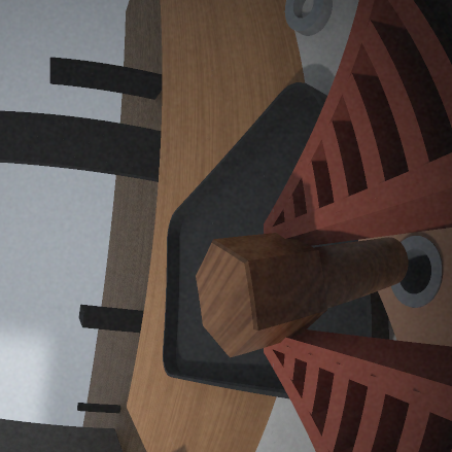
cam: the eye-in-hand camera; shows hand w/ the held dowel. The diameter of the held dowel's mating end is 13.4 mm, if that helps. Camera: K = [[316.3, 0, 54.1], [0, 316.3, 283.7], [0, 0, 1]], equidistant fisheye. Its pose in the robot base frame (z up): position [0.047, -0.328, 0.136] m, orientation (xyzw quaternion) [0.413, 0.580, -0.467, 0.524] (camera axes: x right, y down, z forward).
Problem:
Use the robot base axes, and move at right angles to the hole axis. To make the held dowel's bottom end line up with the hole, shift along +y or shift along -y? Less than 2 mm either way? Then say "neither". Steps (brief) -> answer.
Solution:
Move toward the bottom of the picture ≈ 0.1 mm, along [1.00, -0.09, 0.00]
Move to the far side ≈ -0.9 mm, along [-0.09, -1.00, 0.00]
y: 0.1 × -0.09 + -0.9 × -1.0 = 0.9 mm
=> neither
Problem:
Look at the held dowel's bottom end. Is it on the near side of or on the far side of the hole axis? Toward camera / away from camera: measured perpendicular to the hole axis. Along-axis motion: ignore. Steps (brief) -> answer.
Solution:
Tip at (390,261), hole at (414,271)
Gap along the axis ≈ 18.4 mm
Pushed straight in, it lands at (412,270)
Its miss has a component of 2.1 px to the far side
Scale that way ≈ 2.4 px/mm
Offset = 2.1 / 2.4 = 0.9 mm
=> Far side
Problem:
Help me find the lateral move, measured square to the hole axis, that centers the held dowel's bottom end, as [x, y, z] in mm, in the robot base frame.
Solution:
[0.2, 0.8, 0.0]
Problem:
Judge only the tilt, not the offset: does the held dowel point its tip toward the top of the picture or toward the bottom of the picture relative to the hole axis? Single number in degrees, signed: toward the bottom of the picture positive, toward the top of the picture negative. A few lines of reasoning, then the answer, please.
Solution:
Tip at (390,261)
50 mm back along its center line: (279,287)
If it were straight, that would be at (274,223)
The difference has a component of 58.2 px toward the bottom of the picture
At about 5.07 px/mm, that's 58.2 / 5.07 = 11.5 mm
Its rear end leans asin(11.5 / 50) = 13° that way, so its tip points toward the top of the picture
=> -13
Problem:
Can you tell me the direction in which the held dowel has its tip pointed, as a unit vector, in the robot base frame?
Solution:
[-0.24, -0.07, -0.97]
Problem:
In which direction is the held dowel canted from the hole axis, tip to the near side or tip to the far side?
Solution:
Far side
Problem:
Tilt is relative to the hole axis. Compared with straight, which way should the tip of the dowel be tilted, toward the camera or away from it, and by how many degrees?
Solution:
Toward the camera, 5°
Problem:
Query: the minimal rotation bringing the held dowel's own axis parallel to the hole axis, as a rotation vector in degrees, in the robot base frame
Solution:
[4, -14, 0]
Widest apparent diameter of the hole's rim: 45 px
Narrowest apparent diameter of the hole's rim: 33 px
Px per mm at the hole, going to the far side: 2.4
